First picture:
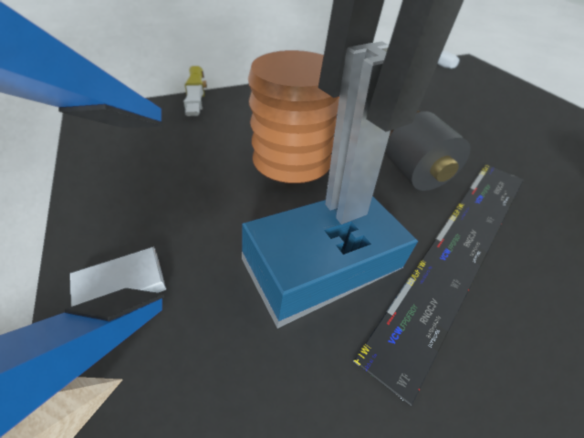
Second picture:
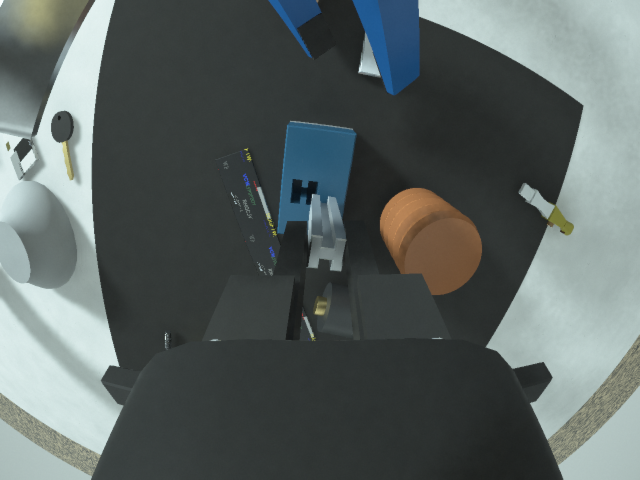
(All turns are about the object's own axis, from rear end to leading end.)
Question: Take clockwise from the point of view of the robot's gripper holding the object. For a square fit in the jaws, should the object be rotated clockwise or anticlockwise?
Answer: anticlockwise
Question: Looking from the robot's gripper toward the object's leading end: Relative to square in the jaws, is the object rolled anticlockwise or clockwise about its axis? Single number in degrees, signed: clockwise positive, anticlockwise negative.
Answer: 9.8
